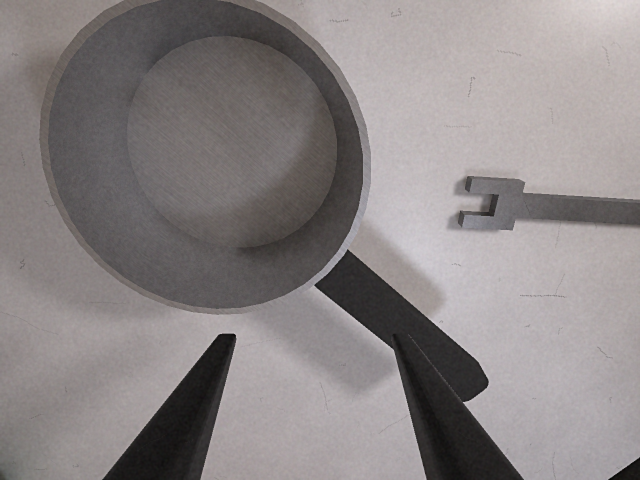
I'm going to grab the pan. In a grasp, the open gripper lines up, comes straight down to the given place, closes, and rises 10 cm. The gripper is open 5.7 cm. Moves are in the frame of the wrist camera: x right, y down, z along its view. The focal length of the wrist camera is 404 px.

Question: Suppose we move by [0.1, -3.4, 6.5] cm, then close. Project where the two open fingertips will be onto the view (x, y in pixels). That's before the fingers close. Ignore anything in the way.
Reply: [264, 242] and [372, 242]

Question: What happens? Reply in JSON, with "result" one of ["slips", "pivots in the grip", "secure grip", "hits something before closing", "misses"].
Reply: {"result": "pivots in the grip"}

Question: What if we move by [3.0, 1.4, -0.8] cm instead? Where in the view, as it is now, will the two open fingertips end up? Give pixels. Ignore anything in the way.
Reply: [317, 384] and [481, 384]

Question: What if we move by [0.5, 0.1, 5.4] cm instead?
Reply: [268, 314] and [383, 314]

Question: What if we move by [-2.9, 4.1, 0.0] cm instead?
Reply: [156, 450] and [312, 449]

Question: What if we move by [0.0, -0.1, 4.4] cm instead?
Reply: [255, 312] and [375, 312]

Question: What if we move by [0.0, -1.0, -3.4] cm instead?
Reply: [211, 332] and [412, 332]

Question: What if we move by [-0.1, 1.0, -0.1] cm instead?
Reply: [231, 365] and [388, 364]

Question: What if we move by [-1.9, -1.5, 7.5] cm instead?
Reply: [229, 277] and [333, 277]
